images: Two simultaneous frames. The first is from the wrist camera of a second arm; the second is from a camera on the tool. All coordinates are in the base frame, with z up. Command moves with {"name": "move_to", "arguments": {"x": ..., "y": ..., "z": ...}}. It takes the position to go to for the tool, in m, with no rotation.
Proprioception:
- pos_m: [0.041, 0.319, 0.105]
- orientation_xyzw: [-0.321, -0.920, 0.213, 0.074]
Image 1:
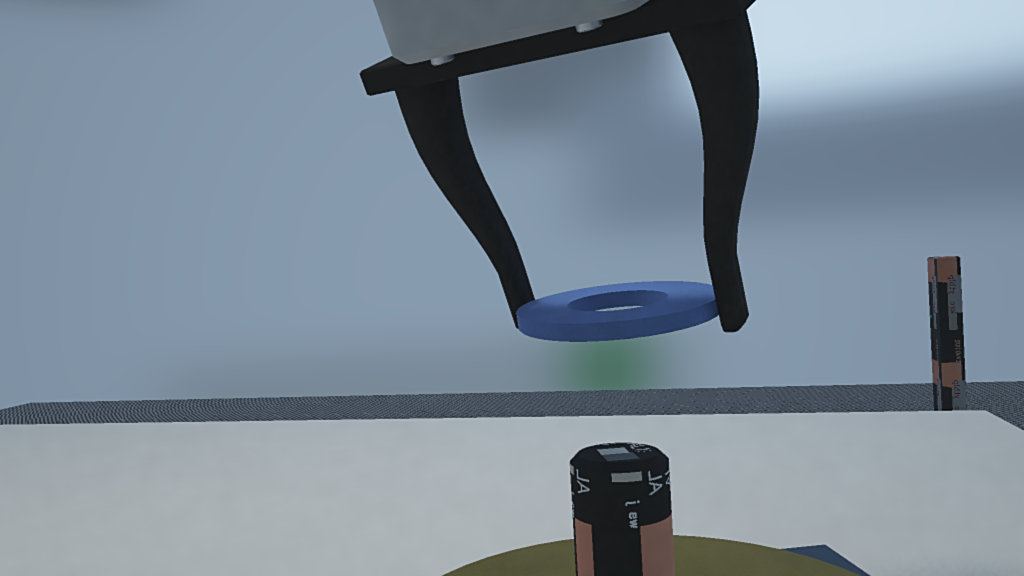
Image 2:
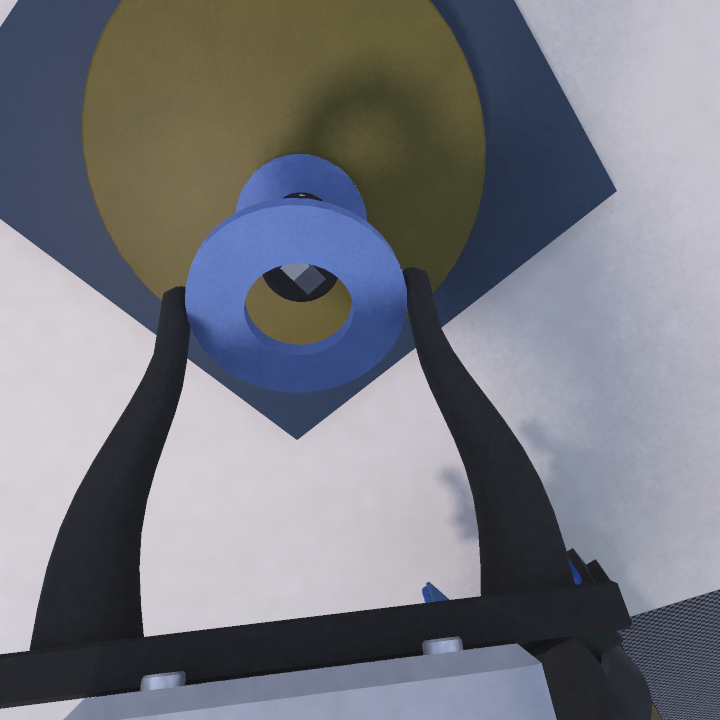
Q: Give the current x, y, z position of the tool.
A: [0.041, 0.319, 0.105]
